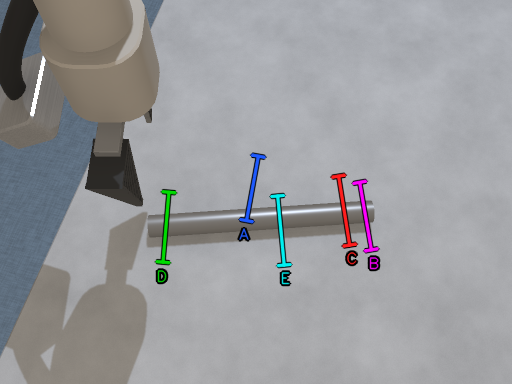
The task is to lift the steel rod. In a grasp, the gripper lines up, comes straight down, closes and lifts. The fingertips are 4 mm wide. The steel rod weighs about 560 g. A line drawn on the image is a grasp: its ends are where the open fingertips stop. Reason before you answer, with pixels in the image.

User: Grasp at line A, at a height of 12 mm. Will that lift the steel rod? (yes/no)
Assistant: Open fingertips: (246, 220) and (258, 156)
Way in: a finger hits the steel rod at (244, 217).
Answer: no
